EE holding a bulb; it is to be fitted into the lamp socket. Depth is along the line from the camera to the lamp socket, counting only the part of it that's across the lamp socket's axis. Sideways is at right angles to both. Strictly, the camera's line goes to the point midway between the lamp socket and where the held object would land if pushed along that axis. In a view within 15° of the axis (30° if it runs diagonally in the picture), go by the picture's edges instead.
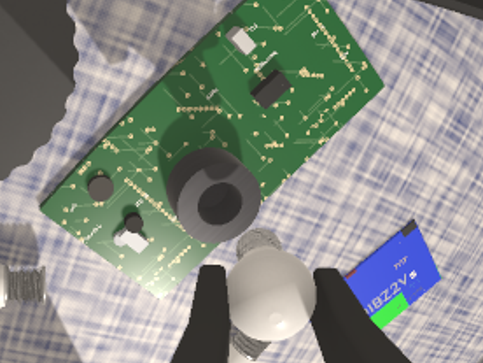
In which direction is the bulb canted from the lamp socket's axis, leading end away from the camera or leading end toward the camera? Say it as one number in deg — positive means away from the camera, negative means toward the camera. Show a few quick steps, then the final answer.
Leading end at [258, 248]
30 mm back along its center line: [273, 307]
If it were straight, that would be at [309, 317]
The difference has a component of 25.2 px toward the camera
At about 3.37 px/mm, that's 25.2 / 3.37 = 7.5 mm
Its back end leans asin(7.5 / 30) = 14° that way, so its leading end points away from the camera
=> 14
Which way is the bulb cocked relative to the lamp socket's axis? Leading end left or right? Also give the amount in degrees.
right, 9°
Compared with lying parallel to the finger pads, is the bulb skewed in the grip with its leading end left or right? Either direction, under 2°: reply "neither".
neither
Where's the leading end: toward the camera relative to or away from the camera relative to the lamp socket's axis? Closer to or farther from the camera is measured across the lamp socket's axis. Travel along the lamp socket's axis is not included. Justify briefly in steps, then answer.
Leading end at [258, 248], lamp socket at [220, 204]
Gap along the axis ≈ 19.0 mm
Pushed straight in, it lands at [233, 216]
Its miss has a component of 17.5 px away from the camera
Scale that way ≈ 3.01 px/mm
Offset = 17.5 / 3.01 = 5.8 mm
=> away
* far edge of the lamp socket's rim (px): [232, 220]
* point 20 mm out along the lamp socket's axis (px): [245, 238]
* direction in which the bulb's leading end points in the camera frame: [0.01, -0.46, 0.89]
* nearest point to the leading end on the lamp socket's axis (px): [244, 236]
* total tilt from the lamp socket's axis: 17°
